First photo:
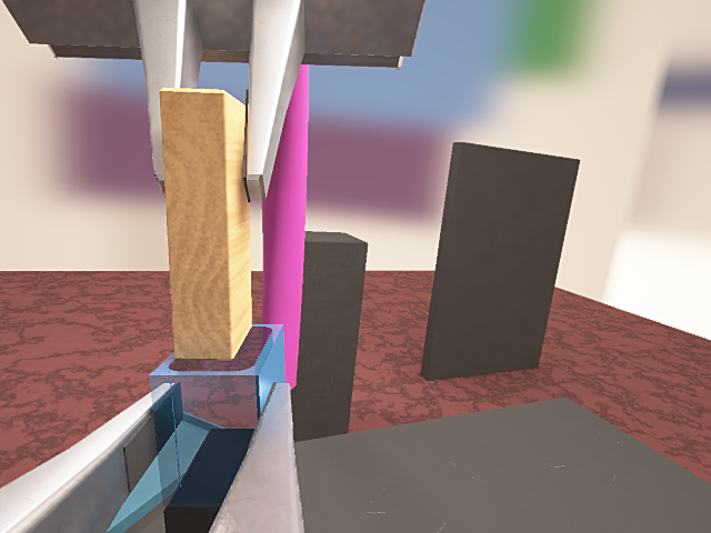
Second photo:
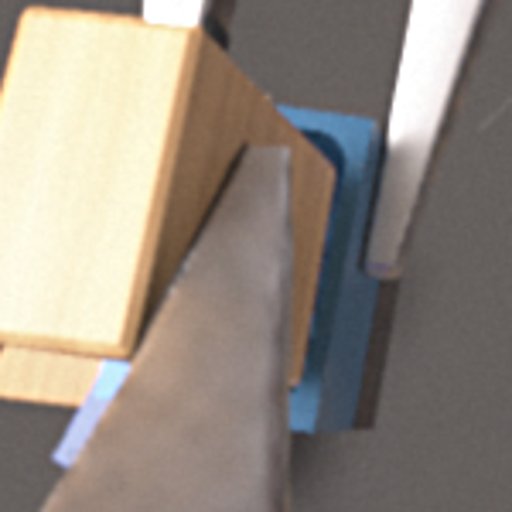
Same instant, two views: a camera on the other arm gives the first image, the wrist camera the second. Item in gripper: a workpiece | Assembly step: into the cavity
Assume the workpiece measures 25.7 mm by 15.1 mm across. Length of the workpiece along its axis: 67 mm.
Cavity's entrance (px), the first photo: (226, 346)
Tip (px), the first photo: (217, 343)
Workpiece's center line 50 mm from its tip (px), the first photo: (210, 164)
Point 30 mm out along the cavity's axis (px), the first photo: (219, 241)
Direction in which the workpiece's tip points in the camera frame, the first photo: [-0.03, 0.98, 0.21]
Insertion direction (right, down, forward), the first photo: [0.00, 0.98, 0.21]
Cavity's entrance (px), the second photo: (239, 252)
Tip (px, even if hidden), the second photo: (259, 266)
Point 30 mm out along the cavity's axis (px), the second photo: (180, 219)
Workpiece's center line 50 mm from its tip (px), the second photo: (135, 204)
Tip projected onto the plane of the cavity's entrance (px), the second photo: (259, 267)
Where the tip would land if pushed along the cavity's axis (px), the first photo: (217, 344)
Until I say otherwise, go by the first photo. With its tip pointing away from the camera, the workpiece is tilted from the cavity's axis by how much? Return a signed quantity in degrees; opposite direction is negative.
1
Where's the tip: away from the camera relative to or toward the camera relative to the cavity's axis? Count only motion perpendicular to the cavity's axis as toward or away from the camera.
Away
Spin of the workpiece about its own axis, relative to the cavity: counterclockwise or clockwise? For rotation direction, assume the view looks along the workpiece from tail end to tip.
Counterclockwise
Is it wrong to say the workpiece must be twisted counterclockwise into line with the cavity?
Yes
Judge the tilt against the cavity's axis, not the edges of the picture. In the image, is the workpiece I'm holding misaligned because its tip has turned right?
No
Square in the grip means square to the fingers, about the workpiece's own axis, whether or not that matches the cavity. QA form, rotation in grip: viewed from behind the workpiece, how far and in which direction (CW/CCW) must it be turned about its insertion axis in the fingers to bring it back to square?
5° CCW
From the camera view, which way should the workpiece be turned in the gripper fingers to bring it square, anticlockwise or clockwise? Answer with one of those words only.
anticlockwise
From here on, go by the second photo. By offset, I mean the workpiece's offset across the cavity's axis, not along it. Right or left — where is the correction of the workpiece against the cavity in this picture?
Left
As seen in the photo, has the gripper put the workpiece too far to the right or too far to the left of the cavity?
It has put it too far to the right.
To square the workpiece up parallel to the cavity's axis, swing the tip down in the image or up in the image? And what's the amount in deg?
0°
